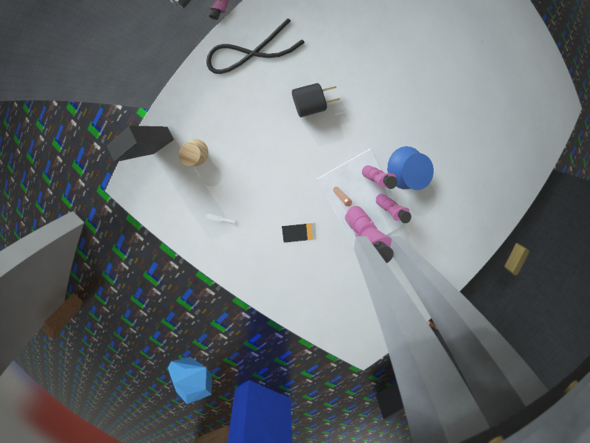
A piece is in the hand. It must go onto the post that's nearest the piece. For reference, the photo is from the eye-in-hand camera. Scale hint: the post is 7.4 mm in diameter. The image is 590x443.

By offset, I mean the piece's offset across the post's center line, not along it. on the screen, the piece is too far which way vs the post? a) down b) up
a
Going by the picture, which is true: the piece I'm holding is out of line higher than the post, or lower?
lower
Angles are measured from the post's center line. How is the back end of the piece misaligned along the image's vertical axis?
Tilted down
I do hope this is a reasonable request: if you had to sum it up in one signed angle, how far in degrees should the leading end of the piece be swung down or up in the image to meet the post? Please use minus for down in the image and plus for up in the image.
-3°
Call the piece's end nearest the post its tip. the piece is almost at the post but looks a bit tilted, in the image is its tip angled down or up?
its tip is angled up.
